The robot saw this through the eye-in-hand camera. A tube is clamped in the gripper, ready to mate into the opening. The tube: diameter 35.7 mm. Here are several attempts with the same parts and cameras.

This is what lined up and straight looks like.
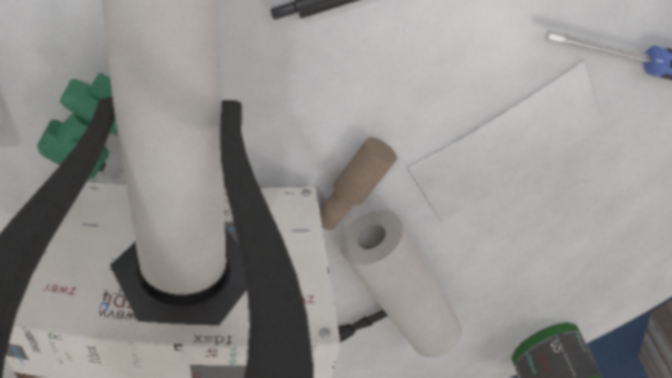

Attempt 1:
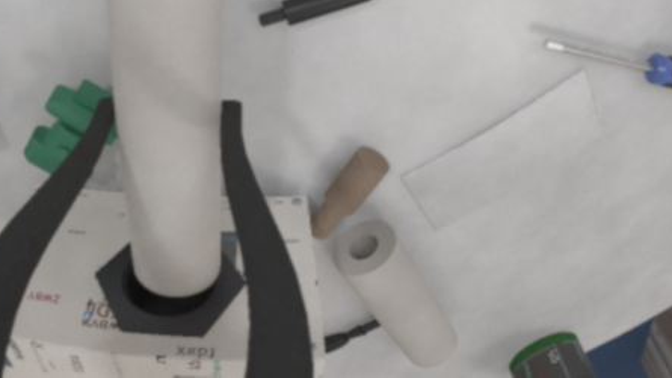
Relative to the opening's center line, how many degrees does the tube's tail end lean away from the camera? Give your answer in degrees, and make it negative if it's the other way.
1
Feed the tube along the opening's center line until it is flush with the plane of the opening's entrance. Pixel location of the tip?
[178, 272]

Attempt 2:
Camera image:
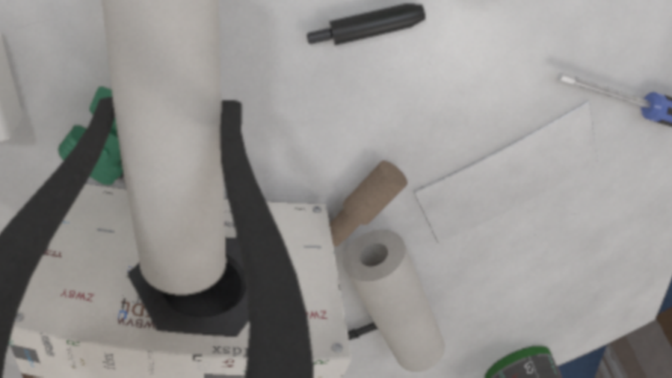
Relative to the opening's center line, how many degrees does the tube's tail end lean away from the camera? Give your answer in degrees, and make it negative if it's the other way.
1
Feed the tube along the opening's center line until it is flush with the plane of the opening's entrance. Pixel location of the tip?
[181, 279]

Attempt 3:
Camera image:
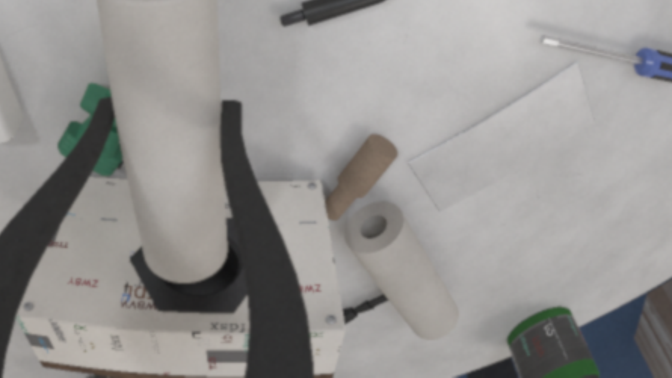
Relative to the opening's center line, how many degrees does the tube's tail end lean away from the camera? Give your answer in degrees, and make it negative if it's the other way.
-3
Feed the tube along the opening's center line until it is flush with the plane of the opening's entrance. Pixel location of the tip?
[187, 270]

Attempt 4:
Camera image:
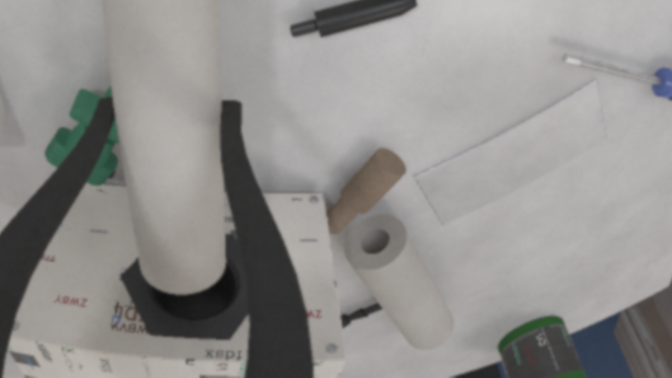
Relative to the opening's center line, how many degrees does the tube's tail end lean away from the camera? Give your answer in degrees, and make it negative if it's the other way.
5
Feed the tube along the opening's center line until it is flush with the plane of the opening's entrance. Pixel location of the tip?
[183, 275]

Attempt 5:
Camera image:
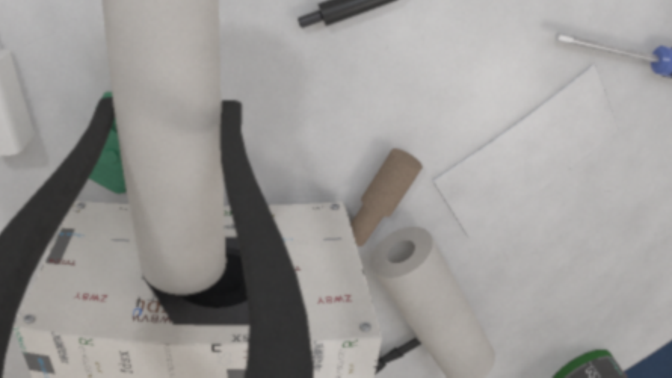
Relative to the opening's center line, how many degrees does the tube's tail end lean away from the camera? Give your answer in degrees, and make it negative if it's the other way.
-9
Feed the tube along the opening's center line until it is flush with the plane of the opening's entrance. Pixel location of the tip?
[183, 271]

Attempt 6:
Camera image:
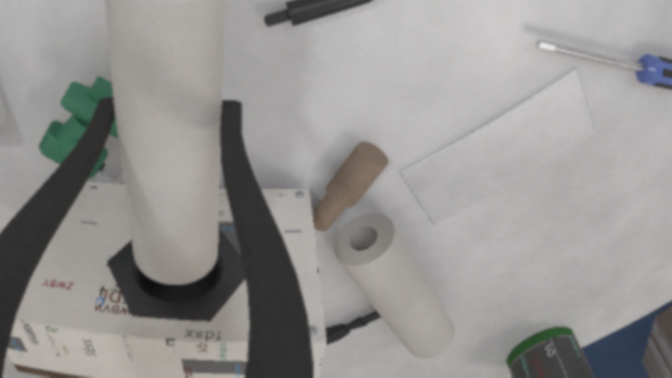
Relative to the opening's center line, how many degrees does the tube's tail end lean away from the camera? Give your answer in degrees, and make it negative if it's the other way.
-5
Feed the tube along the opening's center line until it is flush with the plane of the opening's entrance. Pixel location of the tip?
[177, 266]

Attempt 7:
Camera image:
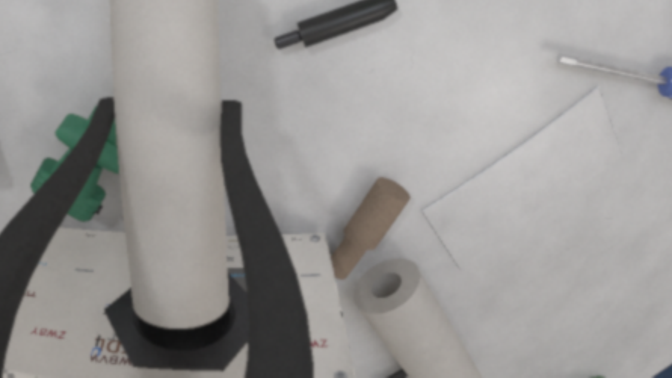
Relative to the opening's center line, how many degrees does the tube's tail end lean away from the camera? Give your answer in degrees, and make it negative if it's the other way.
10
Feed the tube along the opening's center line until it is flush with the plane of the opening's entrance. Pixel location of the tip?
[182, 319]
